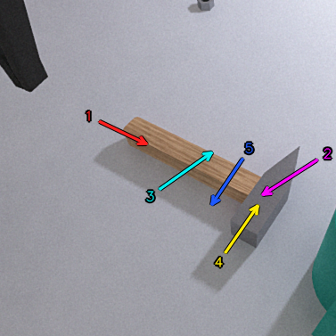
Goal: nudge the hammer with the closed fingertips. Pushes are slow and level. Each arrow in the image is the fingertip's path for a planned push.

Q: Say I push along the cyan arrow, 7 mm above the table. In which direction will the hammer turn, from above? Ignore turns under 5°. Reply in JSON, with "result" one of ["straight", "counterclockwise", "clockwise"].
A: {"result": "clockwise"}
